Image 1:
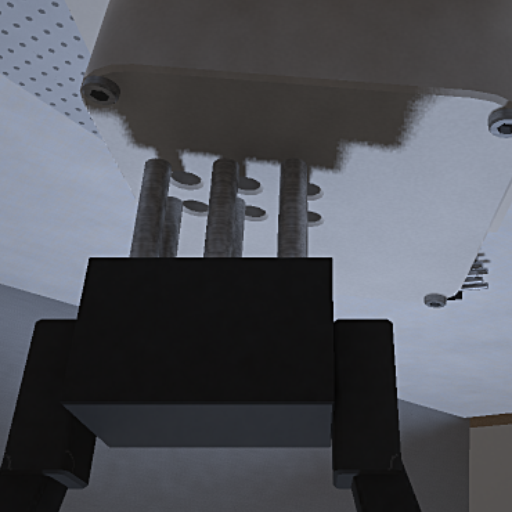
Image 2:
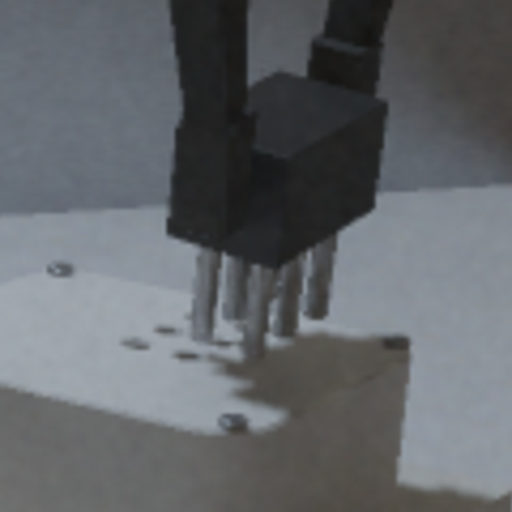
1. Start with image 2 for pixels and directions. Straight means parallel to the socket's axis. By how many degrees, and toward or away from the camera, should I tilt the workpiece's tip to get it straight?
8 degrees, toward the camera.
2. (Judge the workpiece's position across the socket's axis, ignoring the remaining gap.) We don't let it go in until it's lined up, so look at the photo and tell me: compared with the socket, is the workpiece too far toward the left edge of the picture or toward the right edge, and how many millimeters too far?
Toward the right edge, 12.5 mm
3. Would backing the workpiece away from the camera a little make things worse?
No
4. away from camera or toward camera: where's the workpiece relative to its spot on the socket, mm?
toward camera, 5.5 mm
